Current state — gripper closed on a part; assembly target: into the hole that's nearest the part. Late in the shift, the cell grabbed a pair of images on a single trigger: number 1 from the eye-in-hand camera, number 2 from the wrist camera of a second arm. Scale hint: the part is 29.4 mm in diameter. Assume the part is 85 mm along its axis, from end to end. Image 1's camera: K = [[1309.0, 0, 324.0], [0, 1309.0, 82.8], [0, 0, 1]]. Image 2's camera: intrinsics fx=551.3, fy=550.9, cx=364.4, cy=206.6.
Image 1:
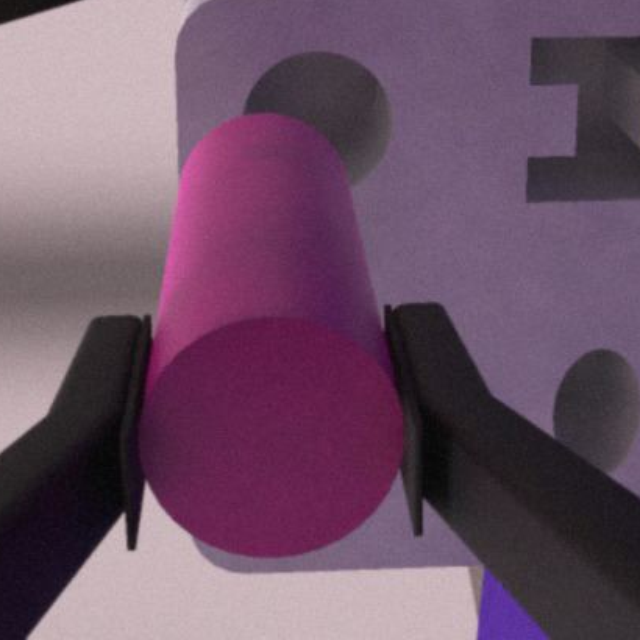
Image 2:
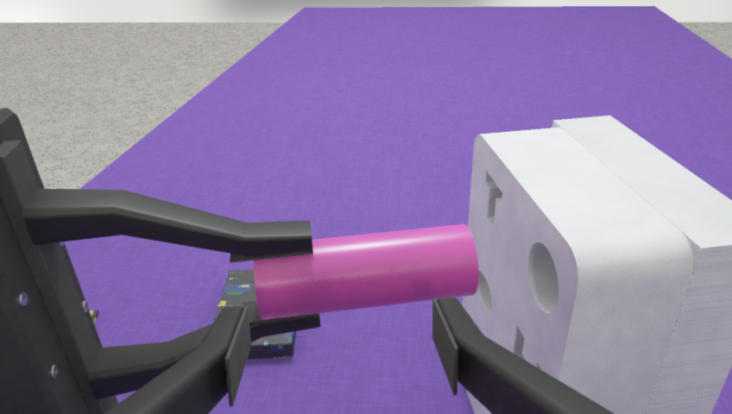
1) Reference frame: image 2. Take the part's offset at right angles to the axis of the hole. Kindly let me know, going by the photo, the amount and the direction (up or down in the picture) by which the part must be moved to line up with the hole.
Down, 10.6 mm
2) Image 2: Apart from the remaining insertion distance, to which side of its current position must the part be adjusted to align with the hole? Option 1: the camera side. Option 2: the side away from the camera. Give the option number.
2
